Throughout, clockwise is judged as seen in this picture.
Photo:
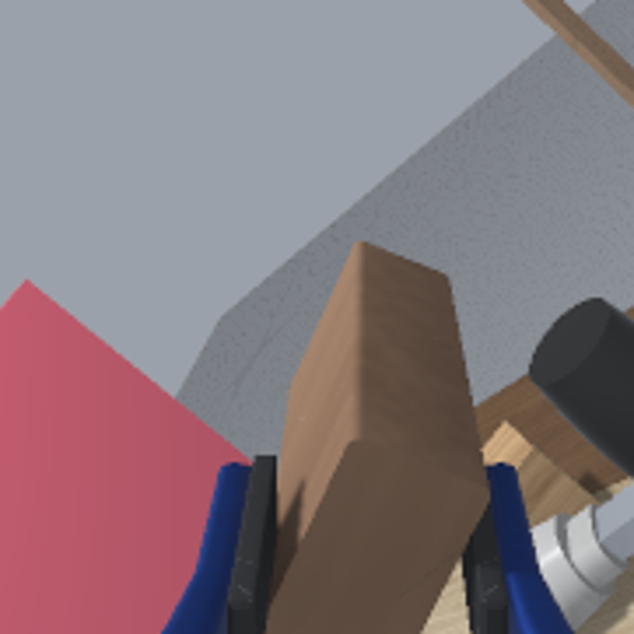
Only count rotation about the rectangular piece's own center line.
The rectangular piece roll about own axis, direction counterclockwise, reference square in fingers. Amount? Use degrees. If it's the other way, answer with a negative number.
-23
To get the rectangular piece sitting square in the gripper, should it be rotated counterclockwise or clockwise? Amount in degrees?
counterclockwise, 23°
